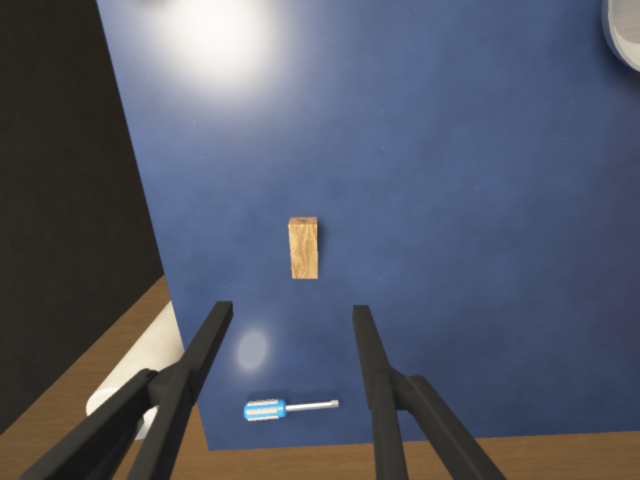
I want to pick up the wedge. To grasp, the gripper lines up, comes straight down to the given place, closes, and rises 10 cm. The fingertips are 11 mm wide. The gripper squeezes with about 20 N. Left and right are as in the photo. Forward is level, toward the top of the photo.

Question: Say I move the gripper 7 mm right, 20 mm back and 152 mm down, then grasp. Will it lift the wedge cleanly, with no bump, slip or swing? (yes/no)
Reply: yes

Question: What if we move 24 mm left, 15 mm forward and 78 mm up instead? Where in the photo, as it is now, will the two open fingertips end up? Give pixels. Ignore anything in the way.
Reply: [102, 397] and [310, 402]

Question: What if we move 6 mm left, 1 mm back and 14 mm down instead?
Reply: [228, 297] and [340, 301]
